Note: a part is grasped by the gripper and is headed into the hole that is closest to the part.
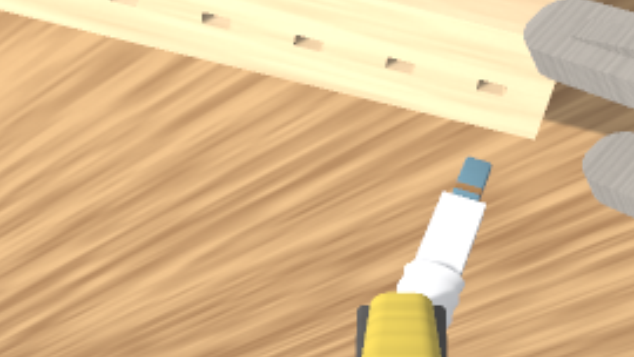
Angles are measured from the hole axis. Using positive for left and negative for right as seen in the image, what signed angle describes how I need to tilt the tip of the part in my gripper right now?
6°

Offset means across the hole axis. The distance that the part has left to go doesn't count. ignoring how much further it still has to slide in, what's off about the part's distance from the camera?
it's too far

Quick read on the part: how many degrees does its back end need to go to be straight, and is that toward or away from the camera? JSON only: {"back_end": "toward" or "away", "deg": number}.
{"back_end": "away", "deg": 15}

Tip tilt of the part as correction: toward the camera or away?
As correction, the tip should be tilted 15° toward the camera.

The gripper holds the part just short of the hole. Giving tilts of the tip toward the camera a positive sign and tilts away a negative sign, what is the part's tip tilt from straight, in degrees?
-15°
